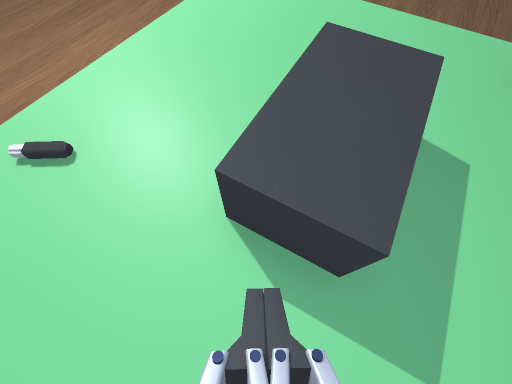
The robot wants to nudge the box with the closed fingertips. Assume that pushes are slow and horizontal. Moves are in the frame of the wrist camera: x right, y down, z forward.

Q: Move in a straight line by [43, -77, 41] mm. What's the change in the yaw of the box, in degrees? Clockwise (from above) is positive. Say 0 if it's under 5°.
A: 0
